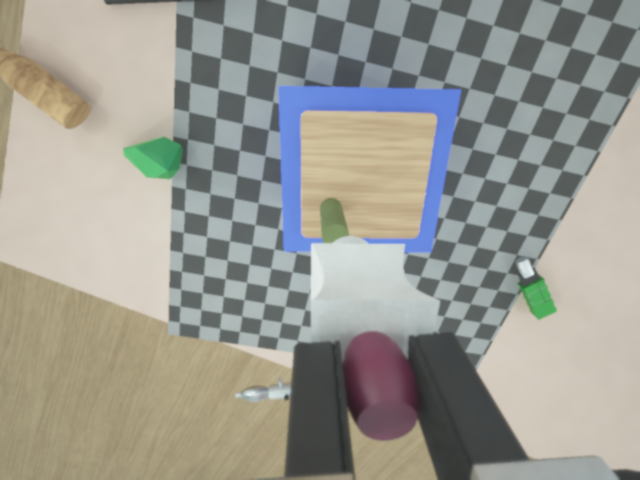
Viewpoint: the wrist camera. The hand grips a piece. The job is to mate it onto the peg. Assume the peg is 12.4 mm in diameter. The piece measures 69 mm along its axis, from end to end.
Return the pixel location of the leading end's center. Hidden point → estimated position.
[349, 257]
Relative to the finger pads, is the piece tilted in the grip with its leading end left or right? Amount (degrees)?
0.0 deg
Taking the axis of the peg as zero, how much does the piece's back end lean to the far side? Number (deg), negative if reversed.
0.0
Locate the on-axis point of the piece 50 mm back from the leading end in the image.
[370, 350]
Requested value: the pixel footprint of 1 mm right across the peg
2.3
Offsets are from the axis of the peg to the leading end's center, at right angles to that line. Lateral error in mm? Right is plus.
4.0 mm
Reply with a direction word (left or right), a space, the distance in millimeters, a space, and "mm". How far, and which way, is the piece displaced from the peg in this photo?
right 4.0 mm
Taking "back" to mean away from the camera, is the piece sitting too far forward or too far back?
too far back
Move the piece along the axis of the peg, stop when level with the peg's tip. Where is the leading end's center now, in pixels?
[345, 239]
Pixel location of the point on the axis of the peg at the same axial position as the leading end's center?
[338, 254]
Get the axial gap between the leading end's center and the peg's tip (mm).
16.8 mm
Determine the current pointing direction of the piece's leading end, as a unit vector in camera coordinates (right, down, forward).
[-0.02, -0.41, 0.91]
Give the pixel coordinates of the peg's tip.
[335, 237]
